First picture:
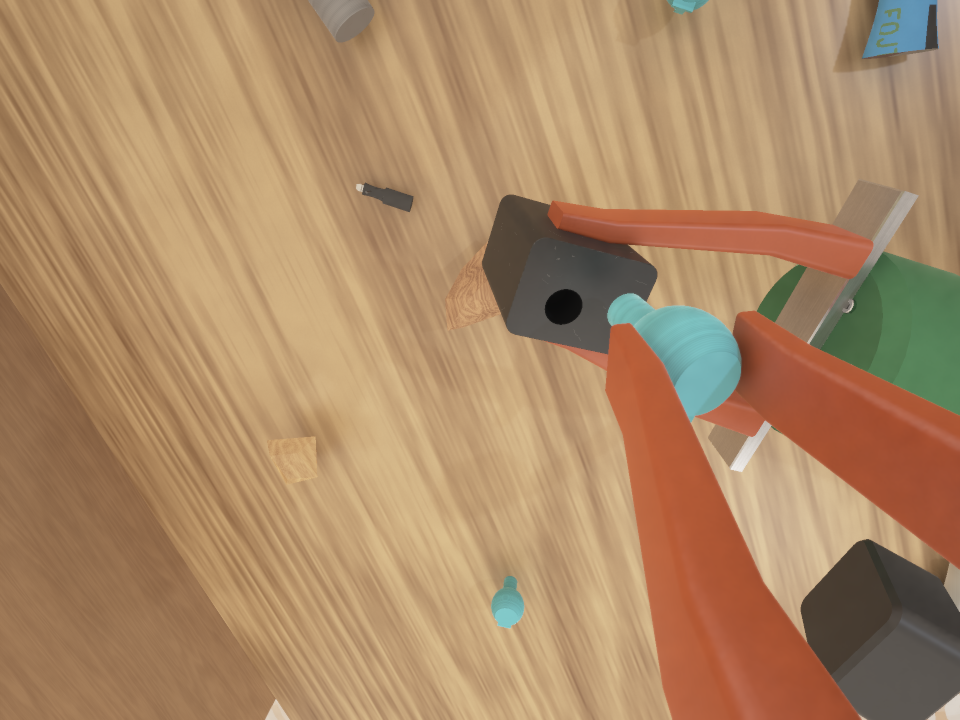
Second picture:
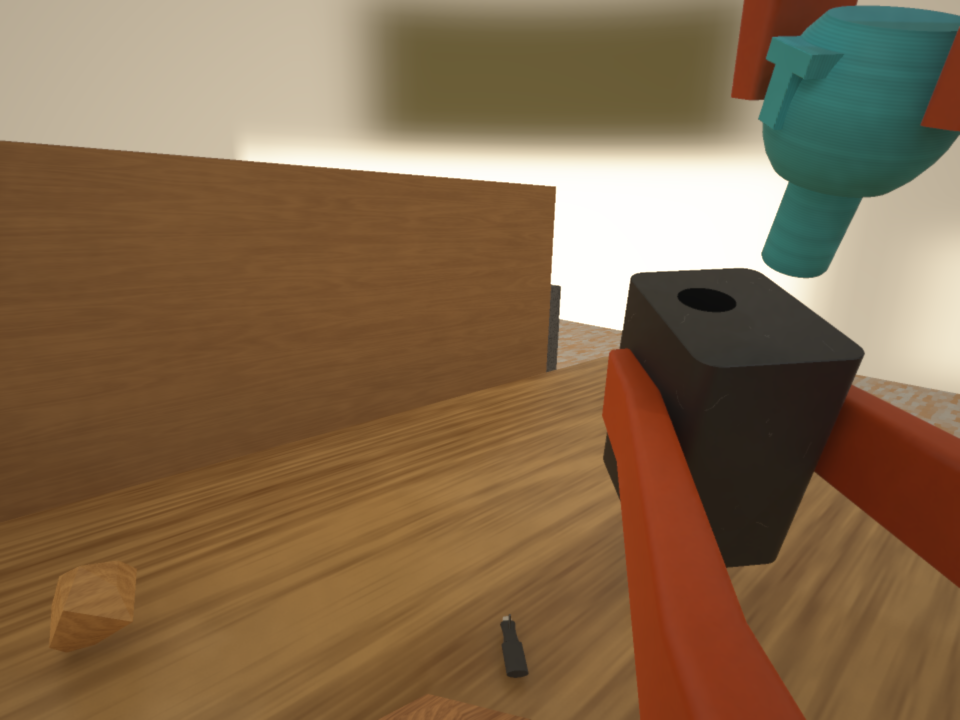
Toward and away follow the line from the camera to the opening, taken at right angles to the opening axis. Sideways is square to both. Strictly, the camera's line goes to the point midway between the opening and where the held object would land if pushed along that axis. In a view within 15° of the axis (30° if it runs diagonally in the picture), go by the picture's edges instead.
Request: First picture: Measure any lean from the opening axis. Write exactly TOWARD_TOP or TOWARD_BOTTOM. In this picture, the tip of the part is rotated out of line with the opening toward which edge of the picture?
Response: TOWARD_TOP
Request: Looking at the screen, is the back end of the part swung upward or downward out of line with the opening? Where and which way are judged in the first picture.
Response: downward
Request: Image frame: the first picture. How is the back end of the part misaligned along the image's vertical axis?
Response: Tilted down
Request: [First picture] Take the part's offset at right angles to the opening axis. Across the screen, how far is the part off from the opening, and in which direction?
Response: 13 mm to the right
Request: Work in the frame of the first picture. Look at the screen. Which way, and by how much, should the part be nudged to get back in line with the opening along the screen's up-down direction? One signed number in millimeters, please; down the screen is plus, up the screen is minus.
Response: +4 mm
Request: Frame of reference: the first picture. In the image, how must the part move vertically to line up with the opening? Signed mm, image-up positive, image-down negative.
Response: -4 mm
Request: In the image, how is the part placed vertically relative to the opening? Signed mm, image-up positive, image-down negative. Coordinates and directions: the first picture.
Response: +4 mm
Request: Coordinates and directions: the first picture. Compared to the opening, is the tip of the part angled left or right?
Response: Left.
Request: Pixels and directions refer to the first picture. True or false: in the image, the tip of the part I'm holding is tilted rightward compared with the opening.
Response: False
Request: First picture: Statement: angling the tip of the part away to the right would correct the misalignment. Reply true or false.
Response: true
